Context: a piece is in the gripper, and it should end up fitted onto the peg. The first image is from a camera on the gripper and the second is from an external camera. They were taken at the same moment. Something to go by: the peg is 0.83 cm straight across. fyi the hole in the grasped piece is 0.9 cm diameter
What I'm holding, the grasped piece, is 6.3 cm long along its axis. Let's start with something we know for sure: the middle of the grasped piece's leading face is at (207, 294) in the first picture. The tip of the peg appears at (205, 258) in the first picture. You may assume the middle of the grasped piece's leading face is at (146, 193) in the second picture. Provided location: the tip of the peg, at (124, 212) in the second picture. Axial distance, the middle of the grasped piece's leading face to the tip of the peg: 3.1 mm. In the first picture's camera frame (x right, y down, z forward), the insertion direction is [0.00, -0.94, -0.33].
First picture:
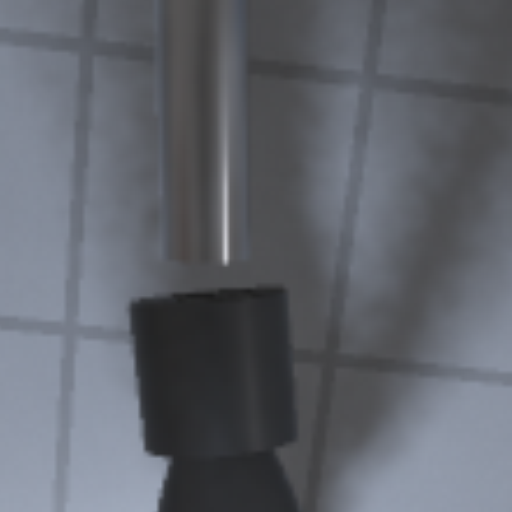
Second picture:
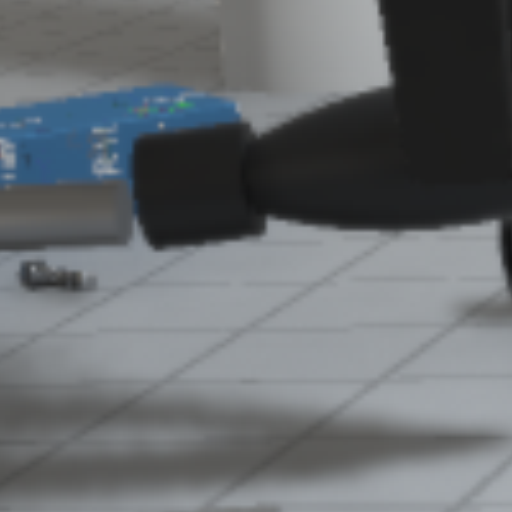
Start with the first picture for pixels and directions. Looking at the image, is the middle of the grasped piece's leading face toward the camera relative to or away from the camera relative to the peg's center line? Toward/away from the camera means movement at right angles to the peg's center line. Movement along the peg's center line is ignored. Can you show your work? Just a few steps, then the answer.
The first picture: leading end at (207, 294), peg at (205, 258)
The second picture: leading end at (146, 193), peg at (124, 212)
Let g be the gap along the axis, d the offset away from the first picture's camera, and s the offset to the right in the first picture
s ≈ 0.1 mm
In the first picture it looks 3.3 mm out along the axis: 1.0 g - 0.09 d = 3.3
In the second picture it looks -2.3 mm across the axis (down is positive): 0.99 d - 0.15 s = -2.3
Solving: g = 3.1 mm, d = -2.3 mm
=> Toward
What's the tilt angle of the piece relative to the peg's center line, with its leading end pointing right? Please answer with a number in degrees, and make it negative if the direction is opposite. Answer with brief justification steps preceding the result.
Leading end at (207, 294)
10 mm back along its center line: (217, 402)
If it were straight, that would be at (209, 401)
The difference has a component of 8.2 px right
At about 10.59 px/mm, that's 8.2 / 10.59 = 0.8 mm
Its rear end leans asin(0.8 / 10) = 5° that way, so its leading end points left
=> -5
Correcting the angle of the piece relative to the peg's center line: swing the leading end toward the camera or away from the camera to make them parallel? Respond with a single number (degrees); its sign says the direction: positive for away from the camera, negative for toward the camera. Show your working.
Leading end at (207, 294)
10 mm back along its center line: (217, 402)
If it were straight, that would be at (209, 401)
The difference has a component of 1.6 px toward the camera
At about 2.29 px/mm, that's 1.6 / 2.29 = 0.7 mm
Its rear end leans asin(0.7 / 10) = 4° that way, so its leading end points away from the camera
=> -4
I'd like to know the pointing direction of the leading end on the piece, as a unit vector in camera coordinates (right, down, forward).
[-0.08, -0.96, -0.26]
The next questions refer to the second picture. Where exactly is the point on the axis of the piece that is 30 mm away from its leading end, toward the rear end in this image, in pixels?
(380, 160)
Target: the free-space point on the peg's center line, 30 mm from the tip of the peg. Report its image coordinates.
(356, 200)
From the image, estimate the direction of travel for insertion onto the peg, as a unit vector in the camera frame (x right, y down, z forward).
[-0.98, 0.05, 0.18]
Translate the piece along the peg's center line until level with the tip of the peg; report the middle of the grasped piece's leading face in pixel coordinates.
(122, 194)
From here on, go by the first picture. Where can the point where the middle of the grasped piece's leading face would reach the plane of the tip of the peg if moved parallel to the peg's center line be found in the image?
(207, 260)
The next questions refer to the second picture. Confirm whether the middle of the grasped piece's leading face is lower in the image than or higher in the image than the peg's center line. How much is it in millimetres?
Higher, 2.3 mm
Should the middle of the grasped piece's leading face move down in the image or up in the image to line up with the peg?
Down
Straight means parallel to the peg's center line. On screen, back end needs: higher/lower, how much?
Lower, 5°
